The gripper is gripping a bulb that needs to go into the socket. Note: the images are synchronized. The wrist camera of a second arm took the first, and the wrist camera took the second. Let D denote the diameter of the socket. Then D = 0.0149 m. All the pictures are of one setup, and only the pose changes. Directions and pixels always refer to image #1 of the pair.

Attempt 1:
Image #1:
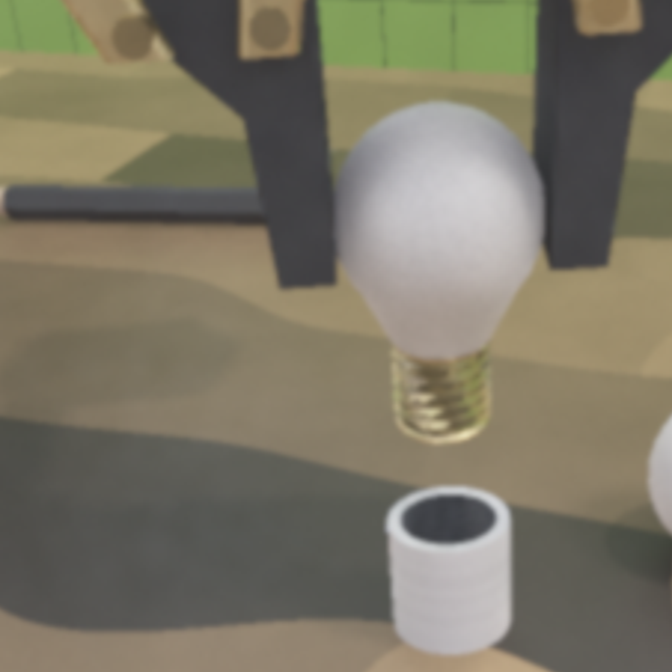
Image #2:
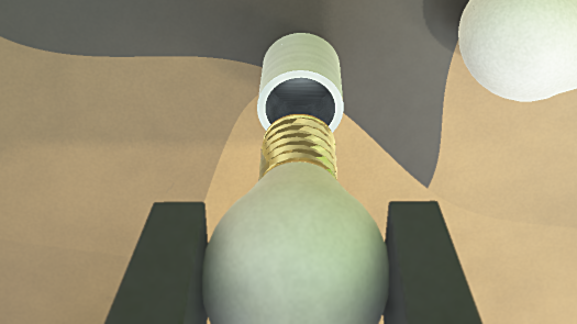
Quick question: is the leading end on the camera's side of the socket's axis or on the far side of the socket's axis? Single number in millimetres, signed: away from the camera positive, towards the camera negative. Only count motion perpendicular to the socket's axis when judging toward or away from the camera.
2.1

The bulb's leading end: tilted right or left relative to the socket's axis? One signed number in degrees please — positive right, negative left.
-1

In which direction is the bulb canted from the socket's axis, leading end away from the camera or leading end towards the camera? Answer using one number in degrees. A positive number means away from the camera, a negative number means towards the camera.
5

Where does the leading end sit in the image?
(442, 419)

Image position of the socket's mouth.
(448, 518)

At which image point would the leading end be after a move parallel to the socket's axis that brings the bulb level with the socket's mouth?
(446, 511)

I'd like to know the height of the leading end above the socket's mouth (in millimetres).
15.7 mm

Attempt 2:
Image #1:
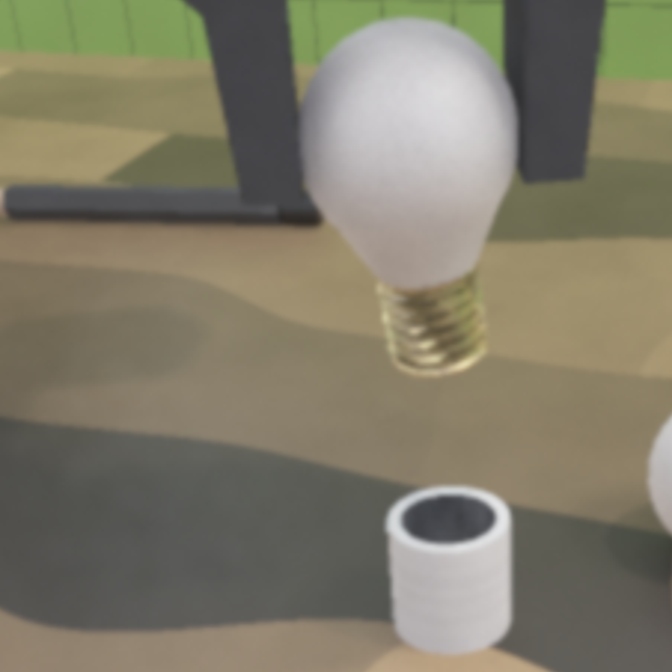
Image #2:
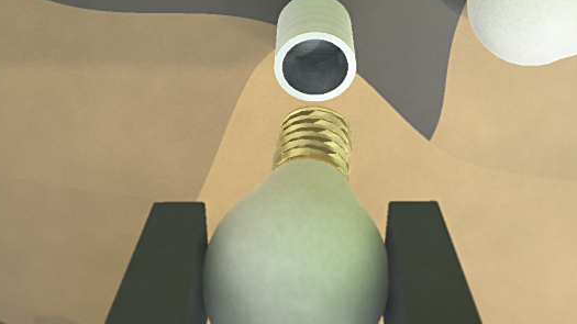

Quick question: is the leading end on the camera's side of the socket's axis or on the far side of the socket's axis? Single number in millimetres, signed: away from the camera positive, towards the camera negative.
2.3

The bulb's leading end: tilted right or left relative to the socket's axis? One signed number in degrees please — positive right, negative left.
6

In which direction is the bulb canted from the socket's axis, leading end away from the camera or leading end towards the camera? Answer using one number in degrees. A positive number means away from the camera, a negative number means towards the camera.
6

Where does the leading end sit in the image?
(439, 352)

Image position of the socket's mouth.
(448, 518)

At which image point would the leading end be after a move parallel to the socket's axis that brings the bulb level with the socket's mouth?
(445, 510)

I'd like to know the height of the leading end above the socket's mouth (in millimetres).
26.0 mm

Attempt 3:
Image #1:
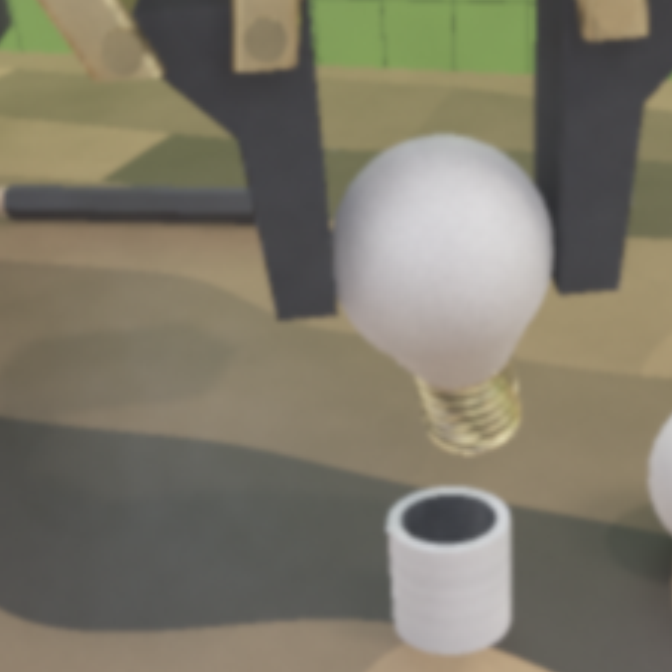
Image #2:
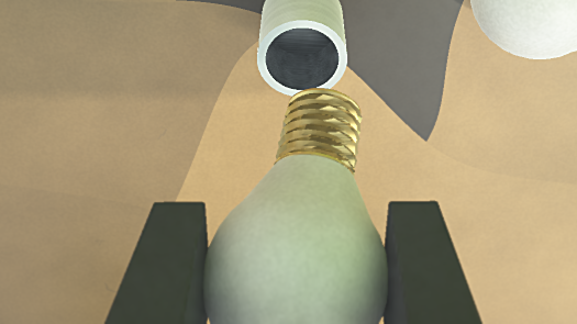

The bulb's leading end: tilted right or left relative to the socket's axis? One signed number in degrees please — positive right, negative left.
7

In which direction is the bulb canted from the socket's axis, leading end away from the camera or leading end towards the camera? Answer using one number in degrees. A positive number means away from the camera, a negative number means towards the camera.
20

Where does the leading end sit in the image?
(473, 420)

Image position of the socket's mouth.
(448, 518)

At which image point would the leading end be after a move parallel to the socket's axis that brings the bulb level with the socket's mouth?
(475, 517)

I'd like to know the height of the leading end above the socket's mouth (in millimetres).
16.4 mm

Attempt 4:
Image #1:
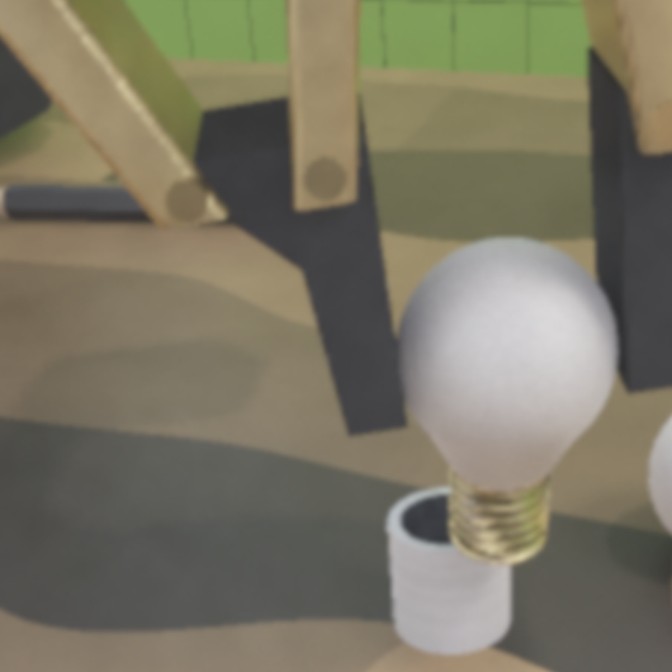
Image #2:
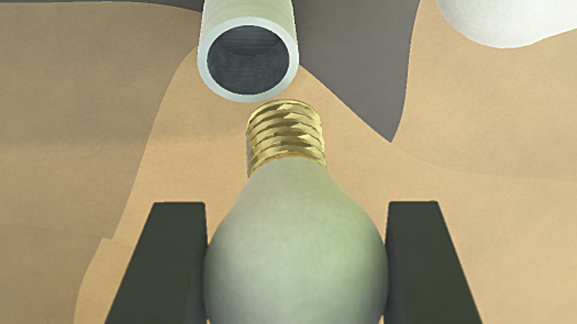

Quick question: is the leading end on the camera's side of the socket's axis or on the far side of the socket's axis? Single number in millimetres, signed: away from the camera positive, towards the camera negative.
-10.7

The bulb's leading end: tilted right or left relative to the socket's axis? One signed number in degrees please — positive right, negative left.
-2

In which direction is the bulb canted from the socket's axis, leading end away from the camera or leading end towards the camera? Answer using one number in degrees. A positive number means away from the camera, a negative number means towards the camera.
10

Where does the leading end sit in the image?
(497, 534)

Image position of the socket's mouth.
(448, 518)

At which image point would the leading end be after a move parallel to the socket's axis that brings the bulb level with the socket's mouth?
(498, 556)

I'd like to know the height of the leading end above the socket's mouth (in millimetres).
3.8 mm
